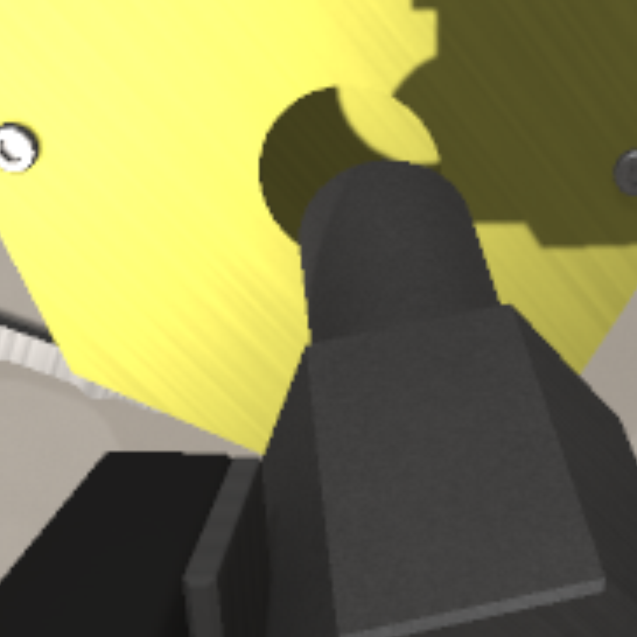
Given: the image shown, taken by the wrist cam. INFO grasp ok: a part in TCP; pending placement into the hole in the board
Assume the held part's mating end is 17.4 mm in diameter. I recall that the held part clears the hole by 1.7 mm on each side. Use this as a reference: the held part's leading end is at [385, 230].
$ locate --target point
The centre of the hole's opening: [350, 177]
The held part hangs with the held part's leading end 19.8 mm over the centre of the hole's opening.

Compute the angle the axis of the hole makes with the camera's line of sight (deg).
18°
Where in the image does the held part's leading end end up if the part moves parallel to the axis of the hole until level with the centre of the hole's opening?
[388, 168]
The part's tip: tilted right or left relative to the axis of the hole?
left
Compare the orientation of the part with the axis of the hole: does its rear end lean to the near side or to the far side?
far side
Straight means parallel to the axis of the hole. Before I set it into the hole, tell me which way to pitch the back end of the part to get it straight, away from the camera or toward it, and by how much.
Toward the camera by 8°
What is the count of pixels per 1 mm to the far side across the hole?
8.5
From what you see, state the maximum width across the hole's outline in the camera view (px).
185 px
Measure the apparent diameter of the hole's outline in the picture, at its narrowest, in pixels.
174 px
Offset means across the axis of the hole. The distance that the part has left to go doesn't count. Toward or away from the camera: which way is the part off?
Toward the camera
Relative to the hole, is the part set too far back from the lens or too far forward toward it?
Too far forward toward the lens, 1.6 mm.
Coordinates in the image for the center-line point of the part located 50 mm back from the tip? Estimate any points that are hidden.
[465, 589]
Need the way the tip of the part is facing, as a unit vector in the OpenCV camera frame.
[-0.19, -0.65, 0.74]
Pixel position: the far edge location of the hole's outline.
[342, 262]
